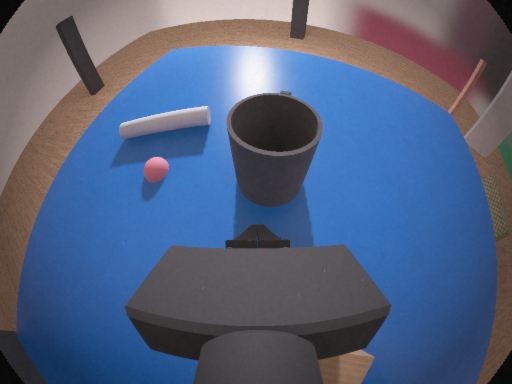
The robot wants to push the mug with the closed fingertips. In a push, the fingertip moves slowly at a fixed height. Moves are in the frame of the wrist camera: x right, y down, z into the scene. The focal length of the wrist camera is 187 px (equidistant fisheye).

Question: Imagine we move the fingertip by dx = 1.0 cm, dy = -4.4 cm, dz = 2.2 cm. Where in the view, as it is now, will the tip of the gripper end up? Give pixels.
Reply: (267, 181)

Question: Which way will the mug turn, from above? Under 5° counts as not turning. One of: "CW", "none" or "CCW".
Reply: none
